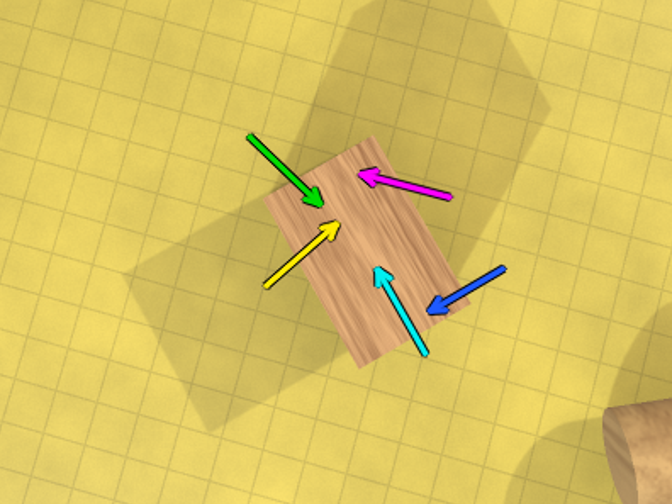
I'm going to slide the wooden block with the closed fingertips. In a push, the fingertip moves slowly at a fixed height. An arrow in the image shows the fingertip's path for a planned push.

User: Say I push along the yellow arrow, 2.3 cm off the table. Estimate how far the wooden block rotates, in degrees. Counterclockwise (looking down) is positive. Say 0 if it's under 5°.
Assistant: -17
